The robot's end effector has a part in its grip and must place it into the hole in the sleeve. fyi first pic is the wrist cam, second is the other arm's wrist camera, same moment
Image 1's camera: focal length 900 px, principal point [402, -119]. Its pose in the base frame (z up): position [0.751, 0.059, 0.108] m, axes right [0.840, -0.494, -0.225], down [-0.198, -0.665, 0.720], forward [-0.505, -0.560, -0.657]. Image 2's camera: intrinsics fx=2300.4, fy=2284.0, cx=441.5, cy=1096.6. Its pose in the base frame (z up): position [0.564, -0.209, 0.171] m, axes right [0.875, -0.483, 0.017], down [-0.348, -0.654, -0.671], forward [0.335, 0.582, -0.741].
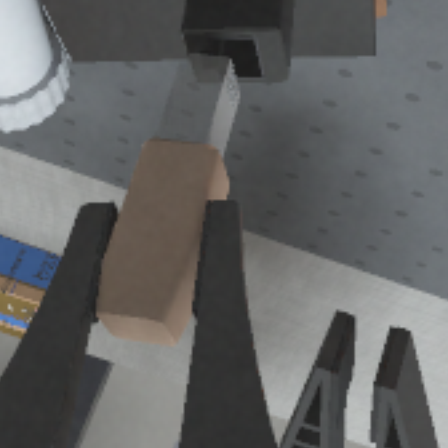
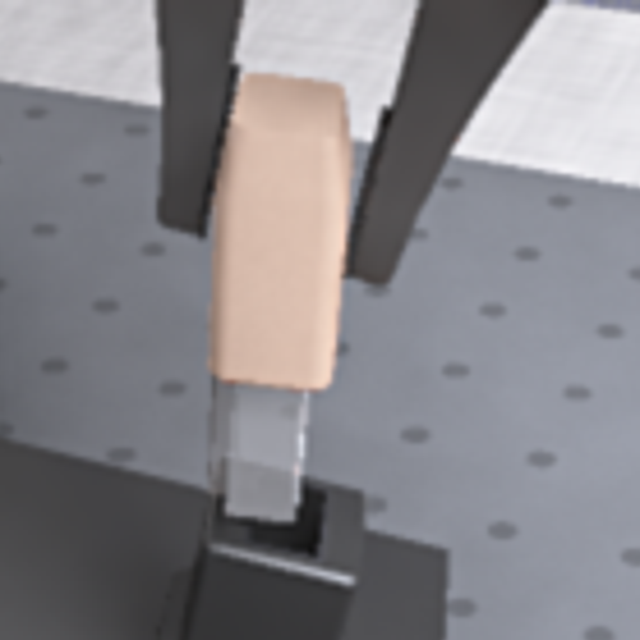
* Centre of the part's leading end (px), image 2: [264, 487]
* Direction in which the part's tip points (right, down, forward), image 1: [0.13, -0.73, 0.67]
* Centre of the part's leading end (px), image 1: [216, 73]
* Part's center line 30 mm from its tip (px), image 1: [157, 262]
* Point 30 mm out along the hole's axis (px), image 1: [215, 244]
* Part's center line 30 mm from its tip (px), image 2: [283, 200]
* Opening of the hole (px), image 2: [288, 516]
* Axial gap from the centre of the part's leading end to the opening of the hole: 2.6 mm
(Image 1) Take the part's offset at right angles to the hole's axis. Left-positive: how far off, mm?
2.9 mm
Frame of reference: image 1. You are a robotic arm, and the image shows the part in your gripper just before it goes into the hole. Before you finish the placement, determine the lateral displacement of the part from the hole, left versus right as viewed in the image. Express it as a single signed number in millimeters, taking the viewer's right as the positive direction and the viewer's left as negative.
-2.9 mm
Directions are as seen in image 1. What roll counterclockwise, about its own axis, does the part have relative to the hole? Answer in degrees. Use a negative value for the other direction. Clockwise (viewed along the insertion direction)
0
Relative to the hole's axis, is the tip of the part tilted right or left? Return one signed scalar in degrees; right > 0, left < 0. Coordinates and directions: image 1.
+9
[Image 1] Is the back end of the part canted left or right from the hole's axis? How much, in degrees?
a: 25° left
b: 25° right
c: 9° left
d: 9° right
c
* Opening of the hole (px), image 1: [236, 58]
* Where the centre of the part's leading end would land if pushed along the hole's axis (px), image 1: [218, 59]
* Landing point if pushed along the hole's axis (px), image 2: [259, 509]
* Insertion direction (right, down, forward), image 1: [-0.02, -0.74, 0.67]
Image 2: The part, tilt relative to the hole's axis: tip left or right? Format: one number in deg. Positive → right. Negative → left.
+9
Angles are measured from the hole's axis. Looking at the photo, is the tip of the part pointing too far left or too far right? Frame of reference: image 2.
It's pointing too far right.
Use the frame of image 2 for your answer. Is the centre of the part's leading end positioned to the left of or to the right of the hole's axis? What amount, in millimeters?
Left, 3.0 mm
